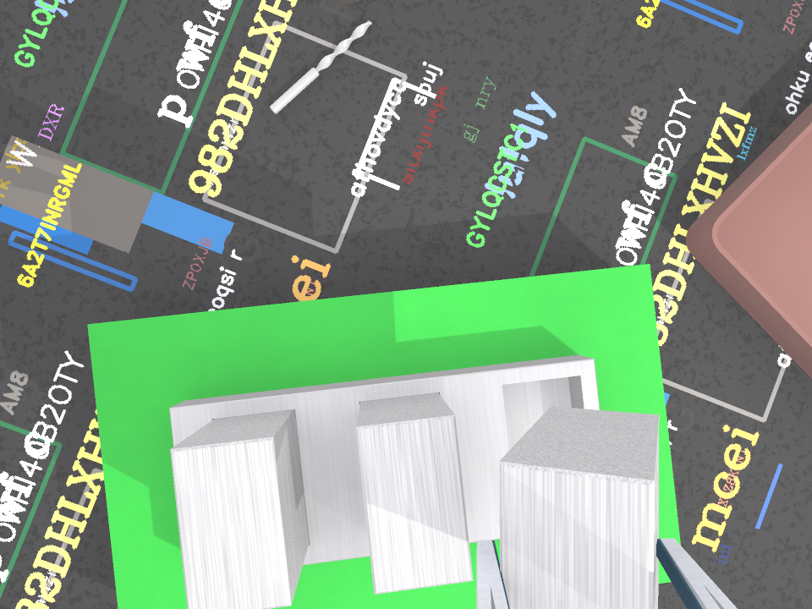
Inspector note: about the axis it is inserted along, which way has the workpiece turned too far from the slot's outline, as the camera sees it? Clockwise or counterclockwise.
clockwise
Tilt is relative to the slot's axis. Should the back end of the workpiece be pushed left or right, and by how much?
Right, 28.2°
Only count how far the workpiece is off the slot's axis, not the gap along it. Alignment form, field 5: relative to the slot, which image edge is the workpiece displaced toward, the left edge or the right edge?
Right edge
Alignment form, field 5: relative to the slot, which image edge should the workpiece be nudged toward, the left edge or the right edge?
Left edge
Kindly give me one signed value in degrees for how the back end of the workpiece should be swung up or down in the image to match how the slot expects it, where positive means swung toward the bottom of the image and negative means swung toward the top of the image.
-2.6°
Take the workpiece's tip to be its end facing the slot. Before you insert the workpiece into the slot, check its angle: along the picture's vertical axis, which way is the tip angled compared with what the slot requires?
Up
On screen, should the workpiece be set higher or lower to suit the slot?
higher
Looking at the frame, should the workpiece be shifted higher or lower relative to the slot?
Higher
